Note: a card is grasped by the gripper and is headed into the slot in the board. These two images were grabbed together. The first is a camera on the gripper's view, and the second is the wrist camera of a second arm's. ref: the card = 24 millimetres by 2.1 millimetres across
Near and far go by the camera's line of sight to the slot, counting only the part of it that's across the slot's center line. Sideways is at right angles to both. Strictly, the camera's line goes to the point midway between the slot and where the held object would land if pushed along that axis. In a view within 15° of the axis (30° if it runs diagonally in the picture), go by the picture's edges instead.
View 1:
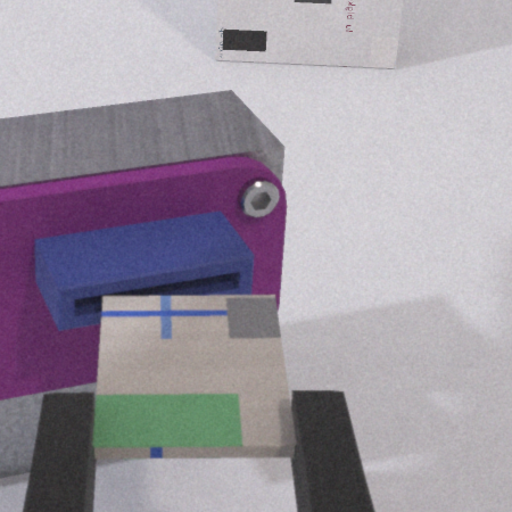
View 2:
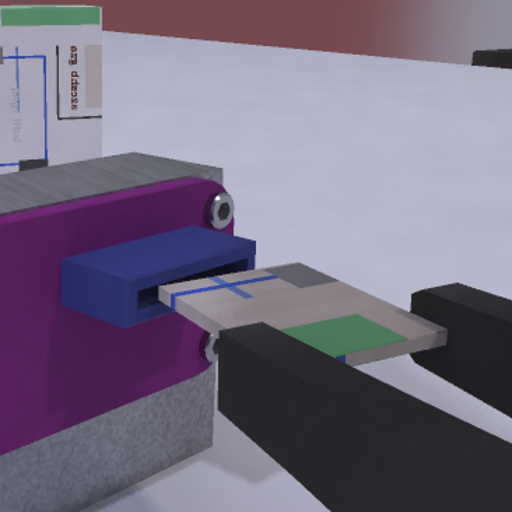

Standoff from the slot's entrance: 4.0 mm
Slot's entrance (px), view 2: (195, 282)
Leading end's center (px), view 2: (229, 280)
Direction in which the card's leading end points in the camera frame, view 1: [0.01, -0.48, 0.88]
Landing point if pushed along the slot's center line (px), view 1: (179, 286)
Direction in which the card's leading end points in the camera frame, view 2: [-0.41, -0.27, 0.87]
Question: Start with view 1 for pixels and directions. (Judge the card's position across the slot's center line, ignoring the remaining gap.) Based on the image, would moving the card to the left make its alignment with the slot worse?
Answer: No
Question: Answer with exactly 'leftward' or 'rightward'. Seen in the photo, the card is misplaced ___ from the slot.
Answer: rightward
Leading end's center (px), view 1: (189, 301)
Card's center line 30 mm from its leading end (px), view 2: (360, 349)
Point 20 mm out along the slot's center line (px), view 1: (208, 375)
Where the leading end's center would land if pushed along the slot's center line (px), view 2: (209, 274)
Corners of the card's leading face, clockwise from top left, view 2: (158, 285), (297, 261), (296, 274), (158, 299)
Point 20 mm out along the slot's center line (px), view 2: (307, 315)
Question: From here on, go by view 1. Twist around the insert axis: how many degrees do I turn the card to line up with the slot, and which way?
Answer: 1.9°, clockwise
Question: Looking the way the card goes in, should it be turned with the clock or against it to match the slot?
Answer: With it
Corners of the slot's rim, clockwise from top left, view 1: (74, 299), (240, 271), (239, 288), (74, 316)
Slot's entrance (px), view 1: (158, 293)
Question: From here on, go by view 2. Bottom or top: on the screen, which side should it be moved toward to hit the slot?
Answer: bottom
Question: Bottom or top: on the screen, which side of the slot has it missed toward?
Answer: top
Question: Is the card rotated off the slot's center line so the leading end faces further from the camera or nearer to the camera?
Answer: Further
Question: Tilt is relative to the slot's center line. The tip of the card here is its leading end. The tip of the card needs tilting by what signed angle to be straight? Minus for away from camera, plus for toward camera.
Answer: +17.3°
